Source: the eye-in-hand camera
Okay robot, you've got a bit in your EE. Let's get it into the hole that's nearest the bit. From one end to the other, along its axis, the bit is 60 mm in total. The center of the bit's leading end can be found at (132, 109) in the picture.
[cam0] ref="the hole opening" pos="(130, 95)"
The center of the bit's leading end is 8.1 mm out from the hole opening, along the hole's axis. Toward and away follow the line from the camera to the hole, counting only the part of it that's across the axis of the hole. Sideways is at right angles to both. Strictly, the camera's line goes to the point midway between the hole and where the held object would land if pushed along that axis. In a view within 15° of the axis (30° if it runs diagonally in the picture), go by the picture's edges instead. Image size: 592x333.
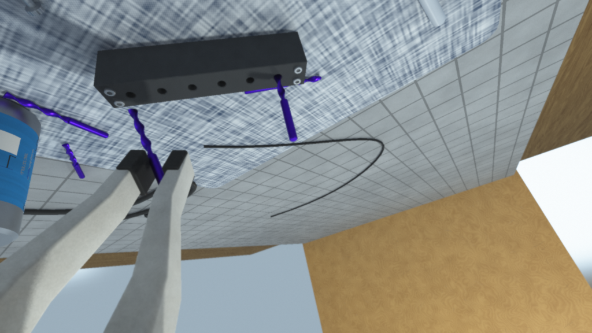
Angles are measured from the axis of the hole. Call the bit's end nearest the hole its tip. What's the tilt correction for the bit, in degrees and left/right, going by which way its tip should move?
16° right

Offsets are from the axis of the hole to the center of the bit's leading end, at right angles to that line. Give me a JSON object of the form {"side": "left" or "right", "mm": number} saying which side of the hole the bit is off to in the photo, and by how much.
{"side": "right", "mm": 1}

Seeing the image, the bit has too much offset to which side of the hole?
The right

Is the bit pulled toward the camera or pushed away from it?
pushed
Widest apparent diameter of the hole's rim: 10 px
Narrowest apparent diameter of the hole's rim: 6 px
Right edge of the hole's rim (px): (135, 96)
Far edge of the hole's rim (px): (130, 98)
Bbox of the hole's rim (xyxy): [125, 92, 135, 98]
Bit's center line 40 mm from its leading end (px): (155, 165)
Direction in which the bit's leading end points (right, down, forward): [-0.51, -0.79, 0.33]
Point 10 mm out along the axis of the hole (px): (129, 109)
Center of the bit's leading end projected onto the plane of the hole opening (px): (133, 98)
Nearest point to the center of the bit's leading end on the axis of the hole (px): (129, 106)
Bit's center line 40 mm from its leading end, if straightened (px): (130, 173)
